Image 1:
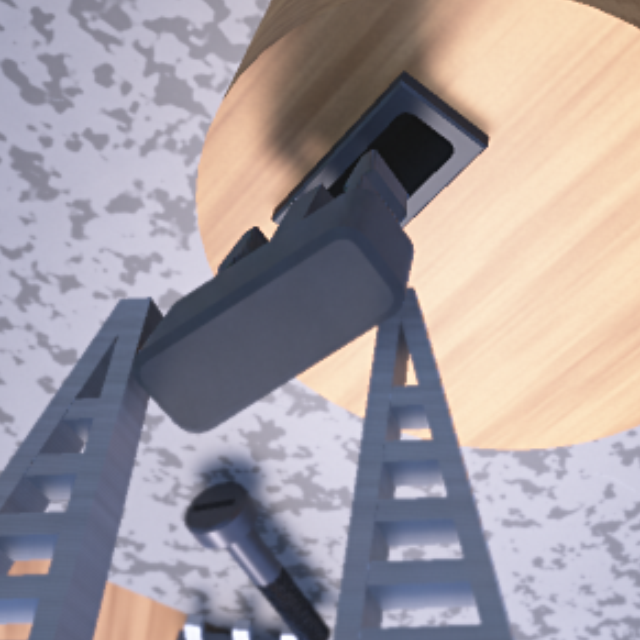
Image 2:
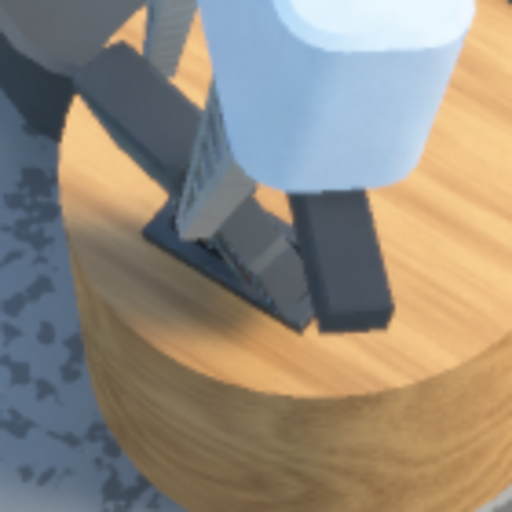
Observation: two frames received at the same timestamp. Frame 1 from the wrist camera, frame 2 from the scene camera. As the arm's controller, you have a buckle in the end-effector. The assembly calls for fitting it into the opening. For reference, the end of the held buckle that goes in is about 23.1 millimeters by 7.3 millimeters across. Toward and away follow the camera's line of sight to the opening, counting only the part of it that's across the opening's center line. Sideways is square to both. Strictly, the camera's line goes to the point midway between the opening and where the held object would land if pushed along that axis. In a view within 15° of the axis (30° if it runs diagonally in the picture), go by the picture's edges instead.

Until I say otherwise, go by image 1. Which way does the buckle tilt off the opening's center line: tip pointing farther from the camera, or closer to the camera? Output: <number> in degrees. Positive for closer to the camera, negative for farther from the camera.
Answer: -21

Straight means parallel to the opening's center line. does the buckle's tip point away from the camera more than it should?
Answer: yes

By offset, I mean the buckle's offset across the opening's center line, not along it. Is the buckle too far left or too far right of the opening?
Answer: left

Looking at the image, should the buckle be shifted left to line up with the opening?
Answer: No

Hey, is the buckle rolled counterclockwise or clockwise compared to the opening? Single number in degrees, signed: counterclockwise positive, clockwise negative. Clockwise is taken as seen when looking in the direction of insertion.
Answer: -16

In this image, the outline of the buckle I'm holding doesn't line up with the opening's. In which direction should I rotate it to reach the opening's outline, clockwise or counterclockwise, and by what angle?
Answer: Counterclockwise, 16°.

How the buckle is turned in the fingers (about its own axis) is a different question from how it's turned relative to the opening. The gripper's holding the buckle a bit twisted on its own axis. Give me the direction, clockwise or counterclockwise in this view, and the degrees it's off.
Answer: Counterclockwise, 28°

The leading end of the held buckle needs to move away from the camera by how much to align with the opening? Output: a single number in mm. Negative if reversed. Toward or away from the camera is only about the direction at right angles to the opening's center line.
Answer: -3.5

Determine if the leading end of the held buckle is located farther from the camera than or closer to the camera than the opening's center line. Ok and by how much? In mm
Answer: 3.5 mm farther

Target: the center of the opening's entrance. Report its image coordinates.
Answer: [376, 186]

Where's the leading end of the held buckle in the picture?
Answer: [325, 214]

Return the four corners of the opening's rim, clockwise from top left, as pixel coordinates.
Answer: [405, 107], [459, 148], [349, 256], [296, 221]

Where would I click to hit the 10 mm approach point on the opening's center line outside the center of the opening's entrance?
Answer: [363, 232]

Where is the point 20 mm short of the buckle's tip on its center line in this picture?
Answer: [302, 263]

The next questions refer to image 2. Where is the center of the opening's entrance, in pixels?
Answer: [247, 245]

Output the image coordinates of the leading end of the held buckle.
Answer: [259, 261]

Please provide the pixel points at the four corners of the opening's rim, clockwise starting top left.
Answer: [199, 185], [330, 265], [296, 306], [164, 225]

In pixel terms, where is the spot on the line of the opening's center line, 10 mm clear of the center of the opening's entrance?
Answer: [244, 209]

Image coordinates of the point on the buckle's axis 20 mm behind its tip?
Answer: [205, 188]

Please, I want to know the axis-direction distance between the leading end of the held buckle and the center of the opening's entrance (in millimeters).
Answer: 4.6

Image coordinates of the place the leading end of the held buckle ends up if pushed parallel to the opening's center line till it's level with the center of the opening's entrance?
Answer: [261, 277]

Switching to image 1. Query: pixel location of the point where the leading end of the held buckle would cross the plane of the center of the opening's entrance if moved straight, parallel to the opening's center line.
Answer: [332, 194]
